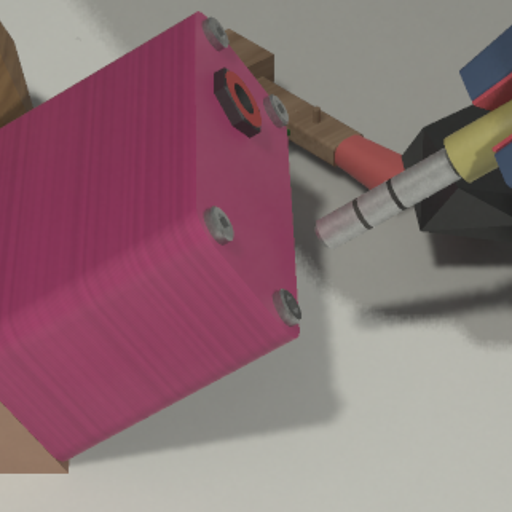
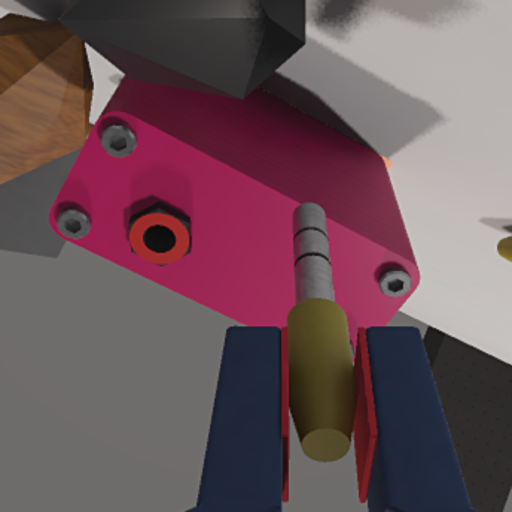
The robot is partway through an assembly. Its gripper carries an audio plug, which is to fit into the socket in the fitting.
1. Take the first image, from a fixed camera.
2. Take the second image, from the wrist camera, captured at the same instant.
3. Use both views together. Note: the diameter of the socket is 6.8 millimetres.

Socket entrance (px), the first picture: [243, 98]
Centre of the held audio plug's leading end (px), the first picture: [321, 237]
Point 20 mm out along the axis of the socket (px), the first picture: [332, 47]
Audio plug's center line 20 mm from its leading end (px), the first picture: [411, 186]
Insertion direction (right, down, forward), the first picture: [-0.83, 0.46, 0.31]
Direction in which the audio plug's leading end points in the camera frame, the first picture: [-0.82, 0.47, 0.34]
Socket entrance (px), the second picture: [159, 238]
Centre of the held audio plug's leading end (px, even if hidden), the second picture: [308, 213]
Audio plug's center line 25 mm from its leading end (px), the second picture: [314, 300]
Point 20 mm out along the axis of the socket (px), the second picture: [141, 302]
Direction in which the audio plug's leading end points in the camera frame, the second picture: [0.02, -0.45, 0.89]
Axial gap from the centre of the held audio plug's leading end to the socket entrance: 2 mm
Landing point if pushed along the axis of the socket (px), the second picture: [308, 207]
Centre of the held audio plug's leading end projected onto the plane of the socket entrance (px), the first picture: [310, 243]

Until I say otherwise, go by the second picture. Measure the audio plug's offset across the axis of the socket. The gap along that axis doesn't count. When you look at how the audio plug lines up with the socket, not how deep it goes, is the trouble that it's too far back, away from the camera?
No

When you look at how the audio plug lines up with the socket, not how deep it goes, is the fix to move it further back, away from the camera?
Yes

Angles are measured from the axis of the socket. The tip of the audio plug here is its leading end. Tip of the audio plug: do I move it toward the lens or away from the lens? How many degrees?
Away from the lens, 2°

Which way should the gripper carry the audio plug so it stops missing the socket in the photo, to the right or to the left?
It should carry it to the left.
